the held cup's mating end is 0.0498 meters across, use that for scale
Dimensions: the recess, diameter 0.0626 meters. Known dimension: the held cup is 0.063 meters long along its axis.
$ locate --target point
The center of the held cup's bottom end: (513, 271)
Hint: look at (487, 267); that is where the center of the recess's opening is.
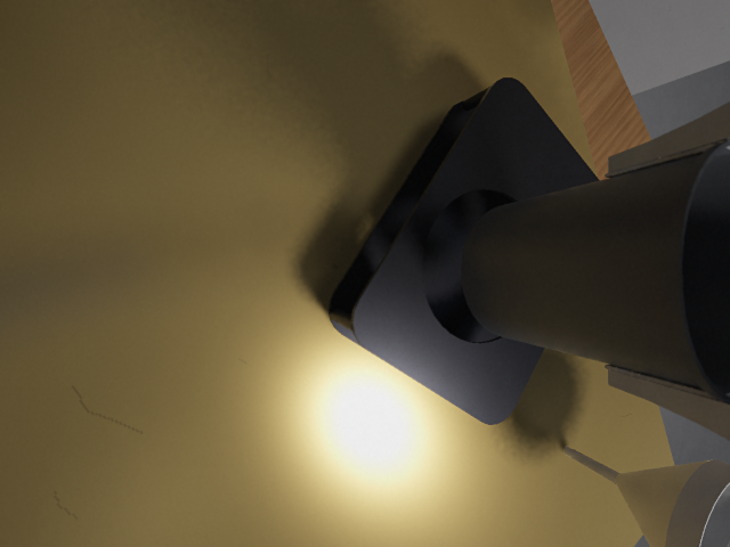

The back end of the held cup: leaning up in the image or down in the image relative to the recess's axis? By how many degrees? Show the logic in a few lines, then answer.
Leading end at (513, 271)
50 mm back along its center line: (673, 271)
If it were straight, that would be at (670, 282)
The difference has a component of 11.8 px up in the image
At about 4.01 px/mm, that's 11.8 / 4.01 = 2.9 mm
Its back end leans asin(2.9 / 50) = 3° that way, so its leading end points down in the image
Answer: up, 3°

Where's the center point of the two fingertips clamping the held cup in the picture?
(619, 271)

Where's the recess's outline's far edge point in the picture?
(541, 270)

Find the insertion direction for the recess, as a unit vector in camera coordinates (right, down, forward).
[-0.41, -0.06, 0.91]

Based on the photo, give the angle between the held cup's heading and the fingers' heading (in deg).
9°

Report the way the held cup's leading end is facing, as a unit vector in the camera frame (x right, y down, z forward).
[-0.43, 0.00, 0.90]

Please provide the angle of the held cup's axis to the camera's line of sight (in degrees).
48°

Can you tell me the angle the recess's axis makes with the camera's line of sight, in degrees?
43°

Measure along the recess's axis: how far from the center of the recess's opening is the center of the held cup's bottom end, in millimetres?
12.6 mm

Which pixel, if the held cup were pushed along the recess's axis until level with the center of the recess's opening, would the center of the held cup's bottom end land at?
(489, 269)
